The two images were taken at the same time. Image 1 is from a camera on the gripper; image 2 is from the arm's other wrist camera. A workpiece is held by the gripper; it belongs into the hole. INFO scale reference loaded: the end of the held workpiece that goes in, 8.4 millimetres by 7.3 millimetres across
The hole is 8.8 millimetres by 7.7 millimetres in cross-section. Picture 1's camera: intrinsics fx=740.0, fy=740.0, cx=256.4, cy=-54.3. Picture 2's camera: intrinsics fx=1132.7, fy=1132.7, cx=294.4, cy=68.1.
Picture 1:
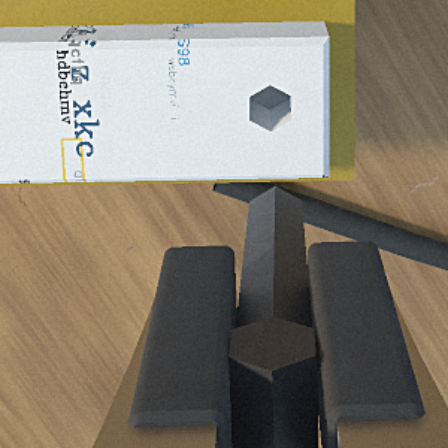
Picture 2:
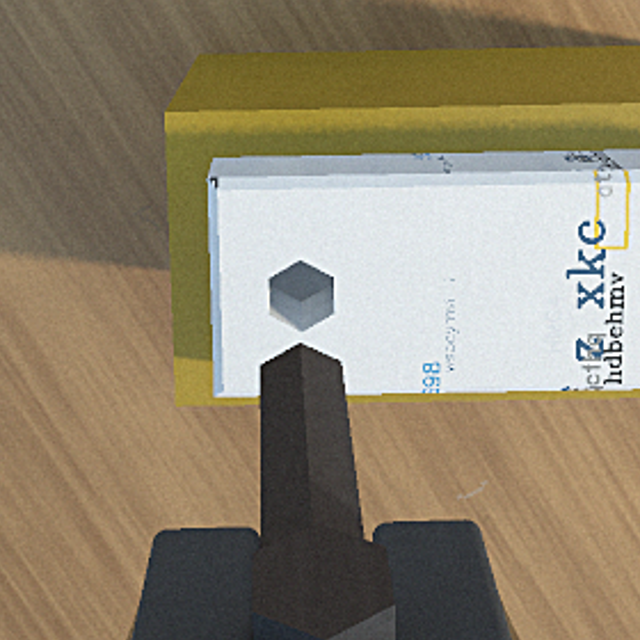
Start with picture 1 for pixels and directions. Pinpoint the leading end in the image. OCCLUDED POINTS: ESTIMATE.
(276, 214)
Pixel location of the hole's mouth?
(270, 108)
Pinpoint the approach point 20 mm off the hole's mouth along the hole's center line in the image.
(273, 159)
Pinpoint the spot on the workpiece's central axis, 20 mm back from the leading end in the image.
(275, 282)
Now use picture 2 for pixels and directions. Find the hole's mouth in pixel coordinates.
(301, 296)
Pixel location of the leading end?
(301, 380)
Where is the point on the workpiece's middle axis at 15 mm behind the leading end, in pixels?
(308, 490)
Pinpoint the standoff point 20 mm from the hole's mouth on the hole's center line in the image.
(302, 367)
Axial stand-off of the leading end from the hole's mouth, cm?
3.0 cm
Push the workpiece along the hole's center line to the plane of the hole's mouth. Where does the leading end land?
(299, 269)
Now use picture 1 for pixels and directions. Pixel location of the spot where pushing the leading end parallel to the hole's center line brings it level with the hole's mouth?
(271, 125)
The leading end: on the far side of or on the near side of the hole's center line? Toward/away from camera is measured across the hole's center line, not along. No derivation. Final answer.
Far side
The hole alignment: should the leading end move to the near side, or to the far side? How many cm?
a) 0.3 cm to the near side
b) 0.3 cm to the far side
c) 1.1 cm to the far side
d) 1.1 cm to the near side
a
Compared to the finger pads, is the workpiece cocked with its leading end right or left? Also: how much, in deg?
1.5 deg right
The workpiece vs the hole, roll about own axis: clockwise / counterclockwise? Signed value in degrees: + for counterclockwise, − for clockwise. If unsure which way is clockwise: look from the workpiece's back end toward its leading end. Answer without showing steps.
0.9
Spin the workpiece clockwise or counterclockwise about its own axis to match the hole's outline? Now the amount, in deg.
0.9 deg clockwise
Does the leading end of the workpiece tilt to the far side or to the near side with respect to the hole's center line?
Far side
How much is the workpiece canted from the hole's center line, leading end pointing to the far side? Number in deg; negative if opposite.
8.9
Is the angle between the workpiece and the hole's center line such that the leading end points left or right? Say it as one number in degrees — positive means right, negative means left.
1.4
